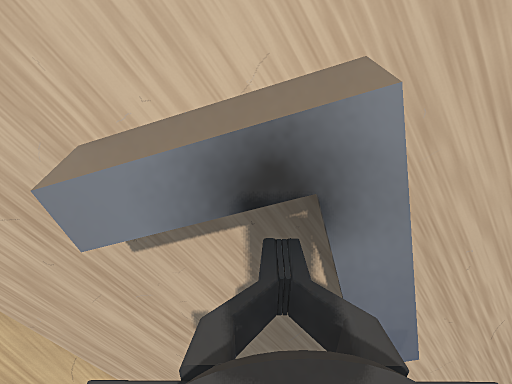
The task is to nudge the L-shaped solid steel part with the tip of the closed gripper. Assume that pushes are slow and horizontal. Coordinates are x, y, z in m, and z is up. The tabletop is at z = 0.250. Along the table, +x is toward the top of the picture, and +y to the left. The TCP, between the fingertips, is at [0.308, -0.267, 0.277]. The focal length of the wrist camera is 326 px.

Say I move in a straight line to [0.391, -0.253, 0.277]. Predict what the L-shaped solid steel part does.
It slides, and turns clockwise by about 20° (seen from above).

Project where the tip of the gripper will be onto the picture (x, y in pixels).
[237, 25]

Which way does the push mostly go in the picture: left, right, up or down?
up

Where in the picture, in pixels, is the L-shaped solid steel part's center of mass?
[299, 214]
